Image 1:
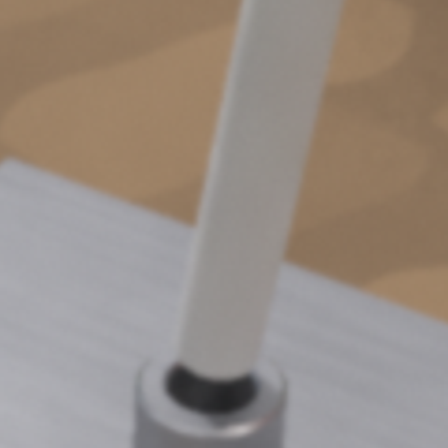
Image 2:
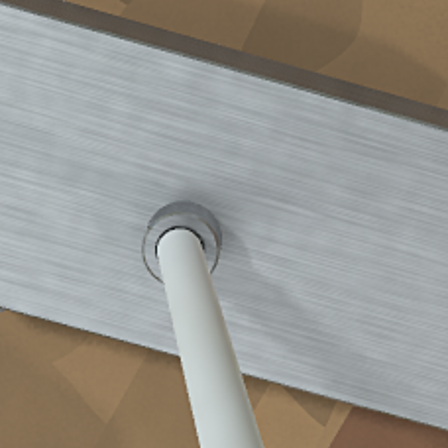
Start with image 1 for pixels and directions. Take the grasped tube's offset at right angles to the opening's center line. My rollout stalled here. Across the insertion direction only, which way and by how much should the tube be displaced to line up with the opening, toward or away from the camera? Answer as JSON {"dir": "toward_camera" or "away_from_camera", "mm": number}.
{"dir": "toward_camera", "mm": 0.6}

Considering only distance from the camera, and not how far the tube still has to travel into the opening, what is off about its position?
It is too far from the camera

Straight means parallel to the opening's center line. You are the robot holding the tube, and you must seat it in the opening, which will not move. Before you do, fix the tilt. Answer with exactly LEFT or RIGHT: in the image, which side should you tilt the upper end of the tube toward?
LEFT

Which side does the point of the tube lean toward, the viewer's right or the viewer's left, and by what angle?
The viewer's left, 7°

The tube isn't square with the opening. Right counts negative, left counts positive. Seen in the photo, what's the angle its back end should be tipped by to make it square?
7°

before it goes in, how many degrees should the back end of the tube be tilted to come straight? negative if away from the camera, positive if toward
-6°
